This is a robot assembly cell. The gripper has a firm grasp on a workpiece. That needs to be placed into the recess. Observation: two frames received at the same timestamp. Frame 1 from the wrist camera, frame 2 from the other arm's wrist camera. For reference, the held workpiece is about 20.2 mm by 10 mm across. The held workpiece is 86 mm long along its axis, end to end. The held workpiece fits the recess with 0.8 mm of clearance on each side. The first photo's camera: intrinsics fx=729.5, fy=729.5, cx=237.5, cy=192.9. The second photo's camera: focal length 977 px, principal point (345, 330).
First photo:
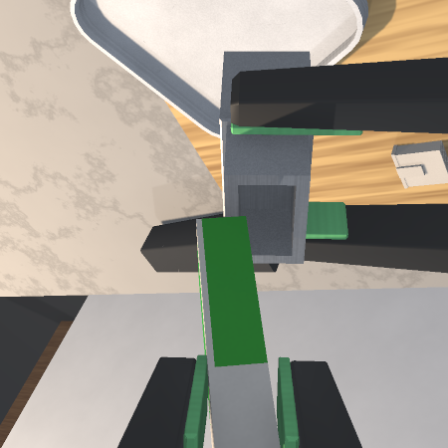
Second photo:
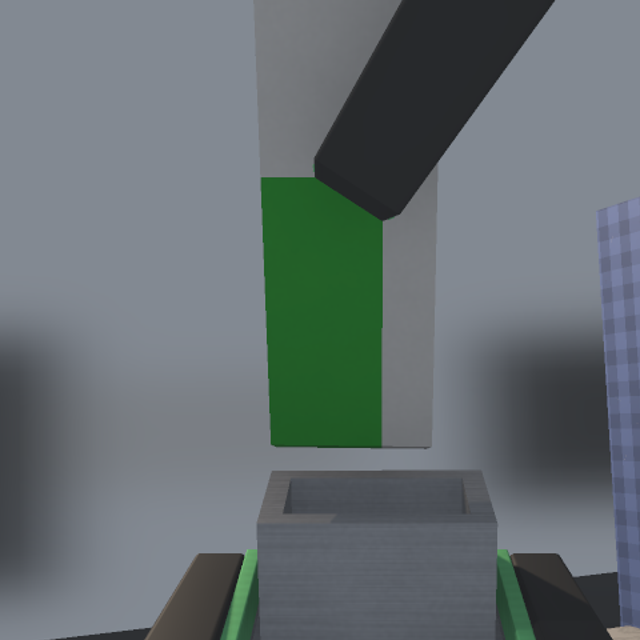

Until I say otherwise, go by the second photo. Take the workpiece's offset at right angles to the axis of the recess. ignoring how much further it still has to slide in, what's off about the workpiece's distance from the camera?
it's too far
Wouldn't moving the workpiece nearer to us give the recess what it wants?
Yes
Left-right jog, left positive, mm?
-2.9 mm
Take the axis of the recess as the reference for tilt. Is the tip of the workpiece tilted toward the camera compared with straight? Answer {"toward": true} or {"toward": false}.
{"toward": false}
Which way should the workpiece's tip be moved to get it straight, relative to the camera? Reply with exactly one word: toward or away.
toward
